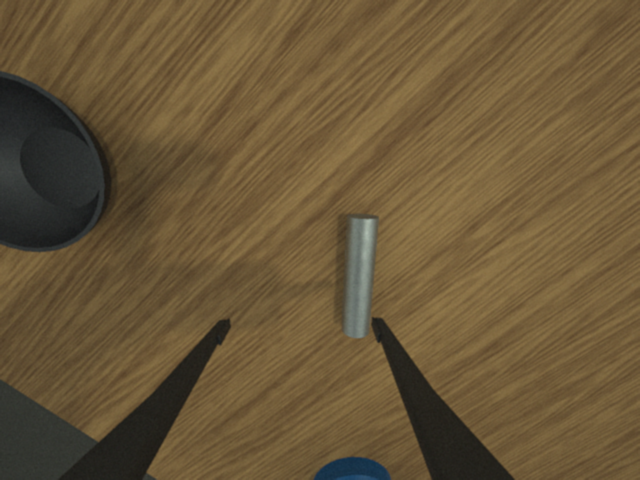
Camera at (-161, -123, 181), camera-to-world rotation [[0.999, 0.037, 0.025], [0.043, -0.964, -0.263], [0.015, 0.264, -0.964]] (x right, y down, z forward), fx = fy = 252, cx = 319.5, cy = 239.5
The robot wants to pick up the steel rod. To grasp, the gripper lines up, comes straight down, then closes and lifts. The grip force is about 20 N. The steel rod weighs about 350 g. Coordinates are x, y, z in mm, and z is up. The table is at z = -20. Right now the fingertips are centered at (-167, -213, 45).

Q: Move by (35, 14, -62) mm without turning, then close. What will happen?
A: It's held firmly, and lifts cleanly.

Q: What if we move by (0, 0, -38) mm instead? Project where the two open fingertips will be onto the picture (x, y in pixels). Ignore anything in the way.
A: (246, 293) and (360, 292)

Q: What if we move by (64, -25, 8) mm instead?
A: (334, 369) and (473, 367)
